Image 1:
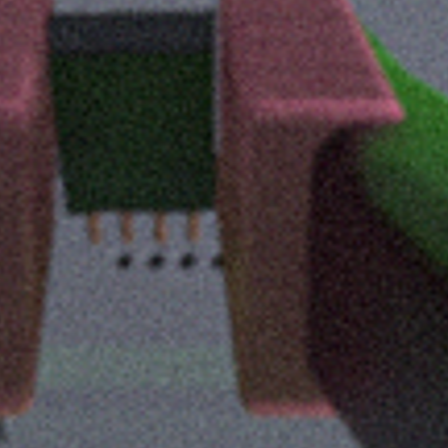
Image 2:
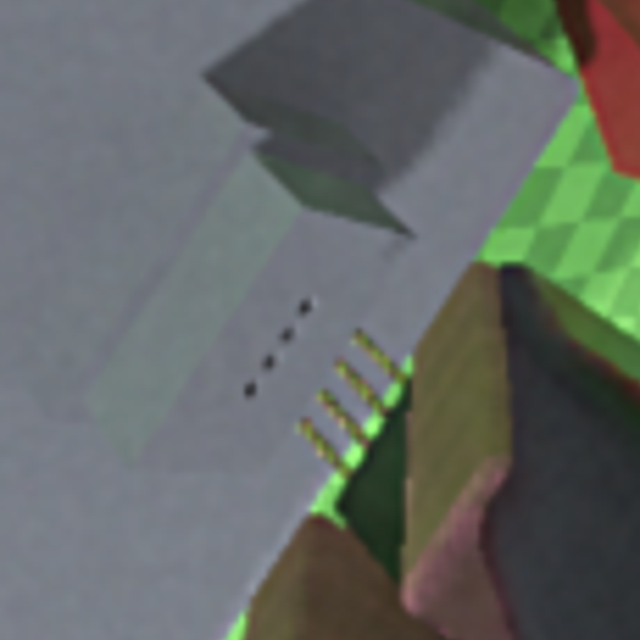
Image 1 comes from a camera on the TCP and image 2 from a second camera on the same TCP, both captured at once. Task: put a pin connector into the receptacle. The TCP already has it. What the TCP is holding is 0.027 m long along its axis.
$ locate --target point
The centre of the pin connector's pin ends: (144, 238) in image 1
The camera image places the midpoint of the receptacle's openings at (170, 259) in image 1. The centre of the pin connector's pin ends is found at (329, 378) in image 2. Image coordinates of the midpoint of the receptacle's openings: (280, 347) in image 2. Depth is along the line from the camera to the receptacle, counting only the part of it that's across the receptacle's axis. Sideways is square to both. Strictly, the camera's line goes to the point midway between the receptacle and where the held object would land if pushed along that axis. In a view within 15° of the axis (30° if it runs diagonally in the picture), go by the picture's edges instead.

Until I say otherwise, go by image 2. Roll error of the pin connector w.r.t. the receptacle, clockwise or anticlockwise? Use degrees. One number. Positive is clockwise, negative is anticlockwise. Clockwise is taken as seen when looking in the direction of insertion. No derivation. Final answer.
0
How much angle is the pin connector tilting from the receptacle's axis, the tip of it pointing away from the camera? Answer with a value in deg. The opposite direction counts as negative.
1
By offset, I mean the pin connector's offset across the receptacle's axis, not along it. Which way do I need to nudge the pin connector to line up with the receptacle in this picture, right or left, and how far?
Left, 1 mm
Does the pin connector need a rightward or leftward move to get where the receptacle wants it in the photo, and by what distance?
Leftward, 1 mm
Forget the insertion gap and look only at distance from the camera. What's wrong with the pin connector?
Too close to the camera.
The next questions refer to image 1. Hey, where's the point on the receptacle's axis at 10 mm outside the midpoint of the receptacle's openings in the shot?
(171, 195)
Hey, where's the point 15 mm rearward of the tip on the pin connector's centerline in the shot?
(137, 132)
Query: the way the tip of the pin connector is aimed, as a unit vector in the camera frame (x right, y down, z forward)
[0.04, 0.57, 0.82]
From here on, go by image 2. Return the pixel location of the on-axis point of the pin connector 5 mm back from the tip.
(371, 423)
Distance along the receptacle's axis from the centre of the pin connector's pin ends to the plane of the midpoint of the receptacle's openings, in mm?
6 mm
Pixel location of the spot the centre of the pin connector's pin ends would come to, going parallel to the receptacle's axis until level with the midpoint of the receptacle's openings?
(281, 322)
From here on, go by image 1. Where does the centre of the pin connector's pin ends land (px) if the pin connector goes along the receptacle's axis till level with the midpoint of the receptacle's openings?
(144, 278)
